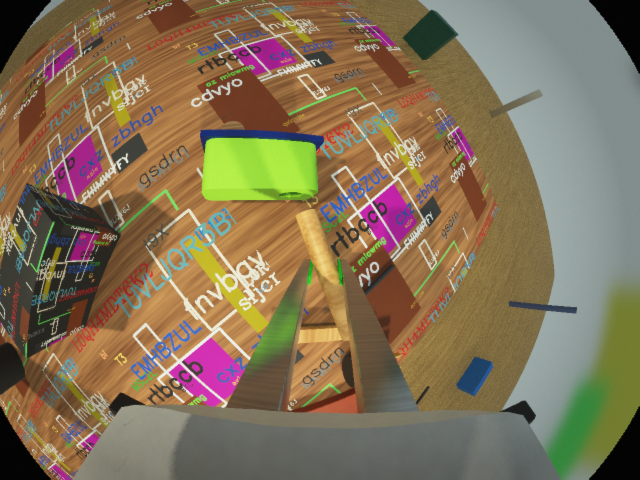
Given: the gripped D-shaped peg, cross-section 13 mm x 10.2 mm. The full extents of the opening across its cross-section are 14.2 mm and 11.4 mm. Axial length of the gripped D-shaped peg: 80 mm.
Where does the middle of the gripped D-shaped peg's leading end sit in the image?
(305, 213)
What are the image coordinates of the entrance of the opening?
(290, 195)
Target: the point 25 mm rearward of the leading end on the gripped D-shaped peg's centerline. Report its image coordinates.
(319, 251)
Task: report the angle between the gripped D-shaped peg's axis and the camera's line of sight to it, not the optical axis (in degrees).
77
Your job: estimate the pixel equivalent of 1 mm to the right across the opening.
1.6
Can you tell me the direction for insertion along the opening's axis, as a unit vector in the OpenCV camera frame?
[-0.05, -1.00, 0.04]
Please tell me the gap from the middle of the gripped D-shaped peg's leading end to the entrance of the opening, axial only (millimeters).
12.1
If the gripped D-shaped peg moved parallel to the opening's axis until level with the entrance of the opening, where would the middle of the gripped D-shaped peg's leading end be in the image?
(304, 193)
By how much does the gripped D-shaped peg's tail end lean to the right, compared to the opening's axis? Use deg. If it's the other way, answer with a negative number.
17
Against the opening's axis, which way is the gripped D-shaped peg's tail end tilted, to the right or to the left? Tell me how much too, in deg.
17 degrees right
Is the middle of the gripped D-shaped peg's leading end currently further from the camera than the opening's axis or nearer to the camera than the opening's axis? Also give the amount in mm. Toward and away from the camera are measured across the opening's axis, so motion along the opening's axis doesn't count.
Unclear from this view: probably between 3.0 mm nearer and 8.0 mm further. A closer look or another angle would help.
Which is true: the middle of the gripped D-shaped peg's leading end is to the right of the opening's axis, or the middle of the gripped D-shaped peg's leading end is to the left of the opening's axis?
right
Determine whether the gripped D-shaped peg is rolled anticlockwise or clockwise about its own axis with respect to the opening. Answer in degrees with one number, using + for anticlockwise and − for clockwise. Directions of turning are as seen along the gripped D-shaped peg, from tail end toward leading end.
22
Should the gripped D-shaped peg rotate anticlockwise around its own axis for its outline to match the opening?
no
